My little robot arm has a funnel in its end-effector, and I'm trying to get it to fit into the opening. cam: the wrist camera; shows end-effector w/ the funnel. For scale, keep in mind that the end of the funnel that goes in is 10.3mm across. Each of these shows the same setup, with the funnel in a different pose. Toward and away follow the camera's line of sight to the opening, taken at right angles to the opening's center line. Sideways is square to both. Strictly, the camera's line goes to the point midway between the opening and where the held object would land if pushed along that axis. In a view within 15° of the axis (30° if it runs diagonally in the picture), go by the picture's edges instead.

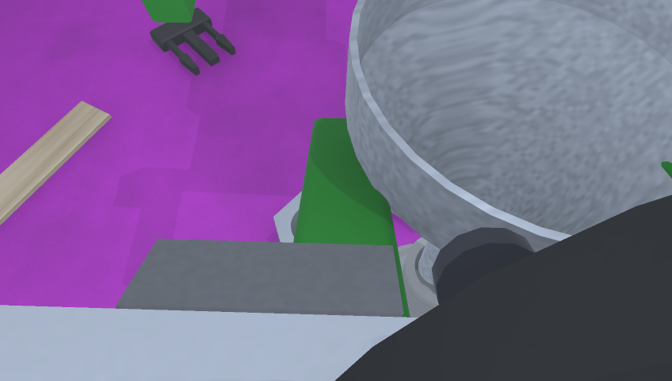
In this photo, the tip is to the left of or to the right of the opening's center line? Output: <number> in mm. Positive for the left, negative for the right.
1.6

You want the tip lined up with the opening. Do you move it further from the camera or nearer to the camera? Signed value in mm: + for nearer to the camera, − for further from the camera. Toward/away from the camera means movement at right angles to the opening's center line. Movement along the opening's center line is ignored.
-2.6

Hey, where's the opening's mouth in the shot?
(444,267)

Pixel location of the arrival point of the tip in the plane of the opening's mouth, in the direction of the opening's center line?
(433,272)

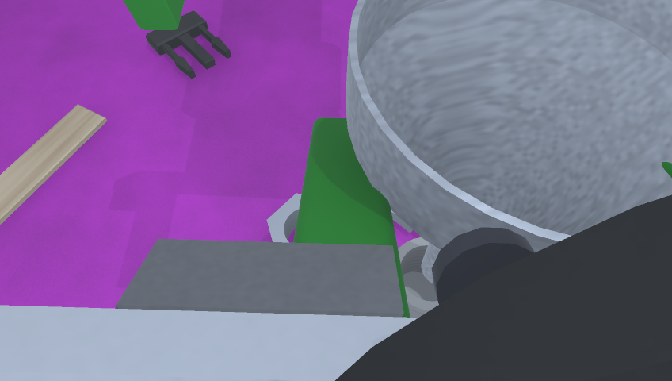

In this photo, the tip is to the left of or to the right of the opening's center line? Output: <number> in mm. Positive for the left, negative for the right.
-1.5

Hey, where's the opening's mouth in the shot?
(429,272)

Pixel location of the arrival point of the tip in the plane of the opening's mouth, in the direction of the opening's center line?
(435,274)

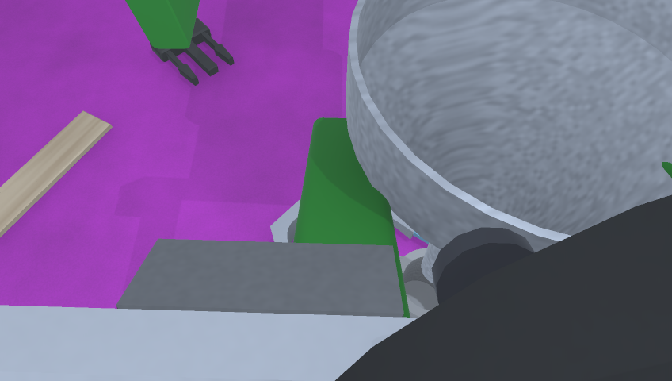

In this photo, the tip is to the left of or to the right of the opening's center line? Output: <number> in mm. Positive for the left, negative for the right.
0.0

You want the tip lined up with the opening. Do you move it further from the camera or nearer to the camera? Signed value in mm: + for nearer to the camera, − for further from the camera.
0.0

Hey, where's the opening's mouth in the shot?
(430,282)

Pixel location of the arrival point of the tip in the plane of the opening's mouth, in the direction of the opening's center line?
(430,282)

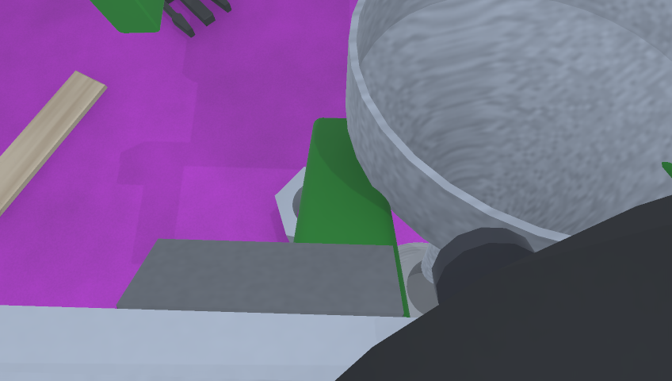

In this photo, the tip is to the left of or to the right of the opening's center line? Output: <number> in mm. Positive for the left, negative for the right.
-0.4

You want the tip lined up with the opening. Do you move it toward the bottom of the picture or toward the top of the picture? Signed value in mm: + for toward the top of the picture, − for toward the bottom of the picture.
-4.0

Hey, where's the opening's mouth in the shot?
(437,287)

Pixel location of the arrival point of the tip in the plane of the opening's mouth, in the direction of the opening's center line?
(437,270)

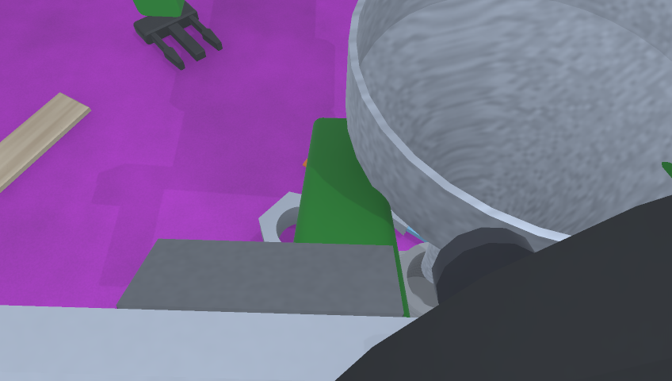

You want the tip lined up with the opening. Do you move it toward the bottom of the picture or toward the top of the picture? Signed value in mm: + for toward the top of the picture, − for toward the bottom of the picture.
-1.6

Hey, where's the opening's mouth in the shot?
(436,278)

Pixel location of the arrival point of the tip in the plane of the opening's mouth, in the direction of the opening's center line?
(436,271)
